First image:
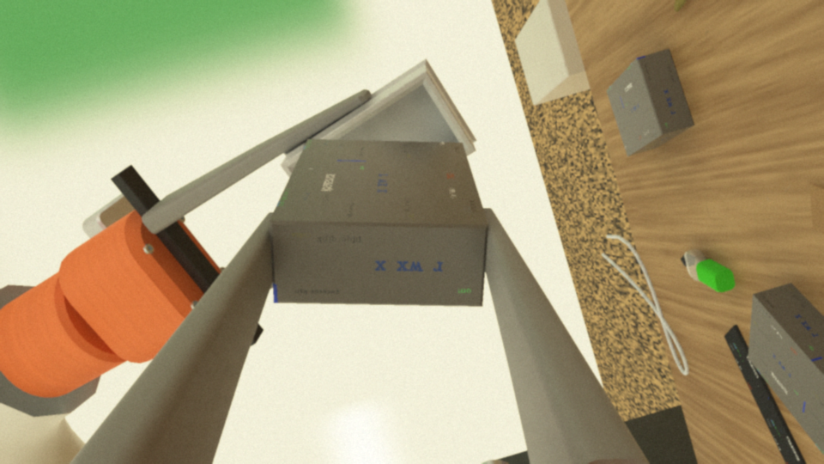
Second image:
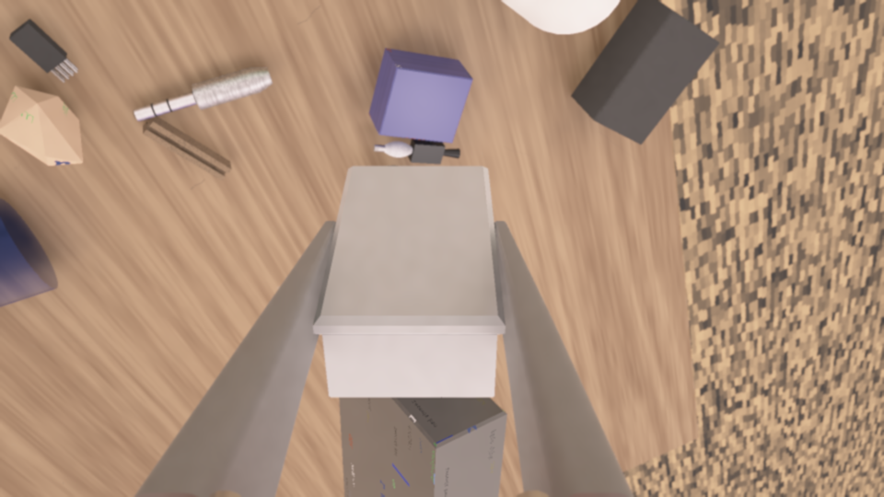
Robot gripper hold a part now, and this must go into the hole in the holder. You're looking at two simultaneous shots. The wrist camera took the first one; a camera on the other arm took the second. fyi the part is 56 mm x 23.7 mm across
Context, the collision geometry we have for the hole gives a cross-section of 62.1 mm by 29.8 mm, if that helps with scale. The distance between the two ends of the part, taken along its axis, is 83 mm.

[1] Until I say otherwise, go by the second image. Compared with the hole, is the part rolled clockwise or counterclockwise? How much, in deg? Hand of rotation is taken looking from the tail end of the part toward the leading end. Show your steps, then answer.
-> Across its leading end, its midline runs from [383, 383] to [447, 356]
Matched to the hole, that would run from [378, 368] to [454, 370]
So it's rolled about 34° clockwise
So: Clockwise, 34 degrees

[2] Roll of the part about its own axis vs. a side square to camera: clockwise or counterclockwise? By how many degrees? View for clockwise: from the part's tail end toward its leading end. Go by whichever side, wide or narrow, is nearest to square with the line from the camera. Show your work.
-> Across its leading end, its midline runs from [383, 383] to [447, 356]
Square to the camera, that would run from [378, 368] to [453, 369]
So it's rolled about 33° clockwise
So: Clockwise, 33 degrees

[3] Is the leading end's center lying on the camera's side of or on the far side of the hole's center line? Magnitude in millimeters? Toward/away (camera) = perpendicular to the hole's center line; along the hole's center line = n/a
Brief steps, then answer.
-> The second image: leading end at [416, 369], hole at [416, 305]
The first image: leading end at [385, 171], hole at [377, 158]
Let g be the gap along the axis, d the offset away from the second image's camera, and s the offset to the right in the second image
s ≈ -0.4 mm
In the second image it looks 18.6 mm out along the axis: 0.8 g - 0.6 d = 18.6
In the first image it looks 3.4 mm across the axis (right is positive): 0.77 d - 0.64 s = 3.4
Solving: g = 26.3 mm, d = 4.1 mm
So: Far side, 4.1 mm

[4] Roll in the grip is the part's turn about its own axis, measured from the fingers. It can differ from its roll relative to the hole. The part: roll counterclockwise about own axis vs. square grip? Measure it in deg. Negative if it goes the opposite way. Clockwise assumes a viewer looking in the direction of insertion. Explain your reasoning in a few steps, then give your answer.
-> Across its leading end, its midline runs from [383, 383] to [447, 356]
Square in the fingers, that would run from [382, 382] to [448, 357]
So it's rolled about 2° clockwise
So: -2

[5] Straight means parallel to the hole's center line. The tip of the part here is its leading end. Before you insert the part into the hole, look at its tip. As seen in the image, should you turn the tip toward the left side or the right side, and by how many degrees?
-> The left side, 2 degrees

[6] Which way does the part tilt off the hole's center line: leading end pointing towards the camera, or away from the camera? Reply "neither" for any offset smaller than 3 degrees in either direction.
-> neither

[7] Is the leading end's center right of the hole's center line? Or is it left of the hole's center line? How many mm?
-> Left, 0.4 mm
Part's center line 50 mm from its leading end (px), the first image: [381, 220]
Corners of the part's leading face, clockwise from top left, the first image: [310, 140], [460, 144], [456, 201], [311, 198]
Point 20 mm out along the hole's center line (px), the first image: [375, 171]
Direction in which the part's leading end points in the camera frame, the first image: [-0.02, -0.37, 0.93]
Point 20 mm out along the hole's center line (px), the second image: [417, 361]
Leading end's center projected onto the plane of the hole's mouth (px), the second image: [414, 296]
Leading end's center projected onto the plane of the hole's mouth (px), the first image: [387, 154]

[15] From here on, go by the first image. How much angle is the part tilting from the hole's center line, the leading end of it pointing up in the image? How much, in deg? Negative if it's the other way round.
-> +2

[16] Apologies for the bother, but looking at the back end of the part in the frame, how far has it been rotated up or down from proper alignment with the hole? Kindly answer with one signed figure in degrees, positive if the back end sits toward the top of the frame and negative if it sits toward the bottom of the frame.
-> -2°
